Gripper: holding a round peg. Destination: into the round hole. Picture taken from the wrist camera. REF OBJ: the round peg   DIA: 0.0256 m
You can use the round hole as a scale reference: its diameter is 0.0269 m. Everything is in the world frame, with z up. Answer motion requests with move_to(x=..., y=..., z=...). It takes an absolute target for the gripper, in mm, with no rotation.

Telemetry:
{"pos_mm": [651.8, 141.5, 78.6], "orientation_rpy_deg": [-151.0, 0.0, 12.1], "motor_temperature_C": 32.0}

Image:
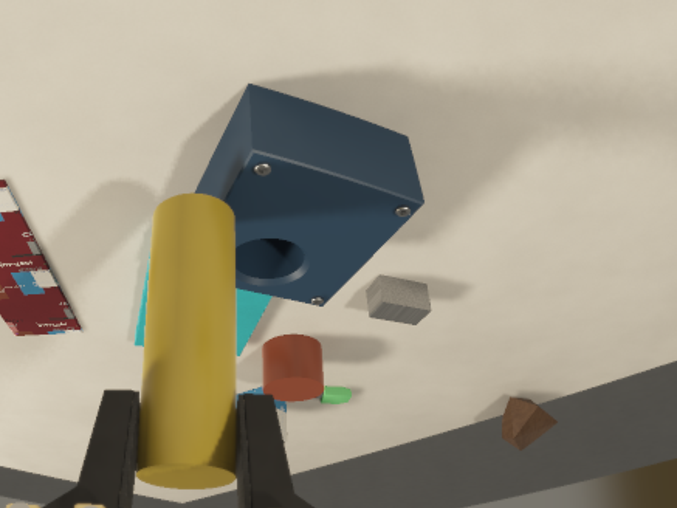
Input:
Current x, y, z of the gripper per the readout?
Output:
[651.8, 141.5, 78.6]

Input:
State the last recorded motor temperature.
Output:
32.0 C
